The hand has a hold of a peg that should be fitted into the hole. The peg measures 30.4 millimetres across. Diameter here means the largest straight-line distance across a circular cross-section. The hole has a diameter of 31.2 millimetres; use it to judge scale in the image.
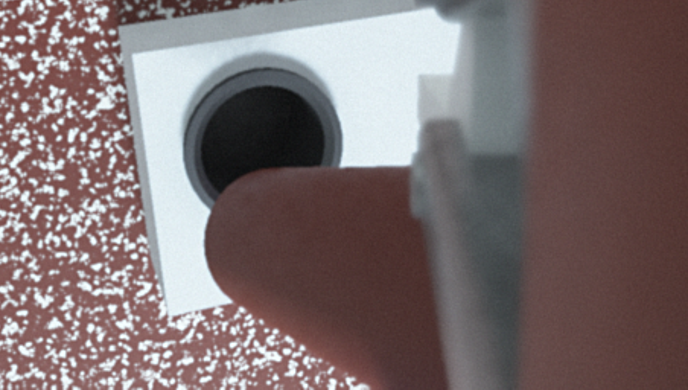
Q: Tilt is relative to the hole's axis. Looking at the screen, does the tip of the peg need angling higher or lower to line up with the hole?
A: Higher

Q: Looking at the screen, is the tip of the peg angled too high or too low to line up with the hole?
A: Too low

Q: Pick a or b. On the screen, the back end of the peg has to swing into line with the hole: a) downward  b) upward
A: a

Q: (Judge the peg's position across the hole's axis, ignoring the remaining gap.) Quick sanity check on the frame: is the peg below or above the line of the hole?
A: Below

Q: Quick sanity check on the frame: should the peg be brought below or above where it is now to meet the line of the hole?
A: Above

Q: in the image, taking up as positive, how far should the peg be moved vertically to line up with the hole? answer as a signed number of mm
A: +9.7 mm

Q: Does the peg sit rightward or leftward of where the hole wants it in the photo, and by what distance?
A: Leftward, 5.9 mm

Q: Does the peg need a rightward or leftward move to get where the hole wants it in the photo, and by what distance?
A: Rightward, 5.9 mm

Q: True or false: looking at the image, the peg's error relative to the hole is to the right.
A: False
